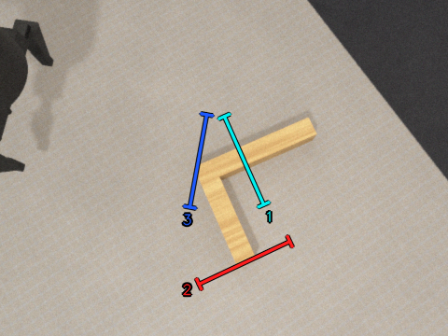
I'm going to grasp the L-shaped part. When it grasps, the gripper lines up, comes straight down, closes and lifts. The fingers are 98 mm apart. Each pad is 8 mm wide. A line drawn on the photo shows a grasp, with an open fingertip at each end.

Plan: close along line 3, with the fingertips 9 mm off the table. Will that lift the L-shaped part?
No.
